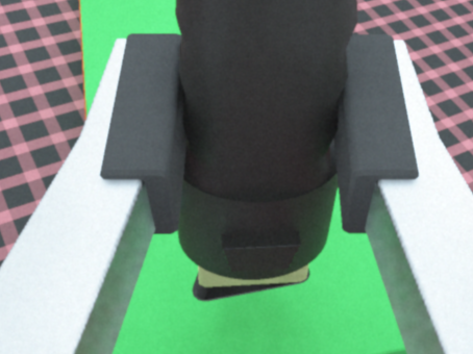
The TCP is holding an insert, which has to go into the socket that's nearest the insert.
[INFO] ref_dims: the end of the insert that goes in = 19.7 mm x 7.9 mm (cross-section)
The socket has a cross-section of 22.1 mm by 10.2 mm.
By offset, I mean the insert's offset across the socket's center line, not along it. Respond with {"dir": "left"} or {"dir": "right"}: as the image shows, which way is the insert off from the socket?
{"dir": "right"}
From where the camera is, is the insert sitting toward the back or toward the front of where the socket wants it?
front
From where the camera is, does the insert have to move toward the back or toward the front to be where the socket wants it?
back
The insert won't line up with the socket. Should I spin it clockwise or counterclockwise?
Spin it 8° counterclockwise.
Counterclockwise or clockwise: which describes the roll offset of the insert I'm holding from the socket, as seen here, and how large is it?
Clockwise, 8°.
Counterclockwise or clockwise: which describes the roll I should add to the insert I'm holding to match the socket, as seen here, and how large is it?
Counterclockwise, 8°.
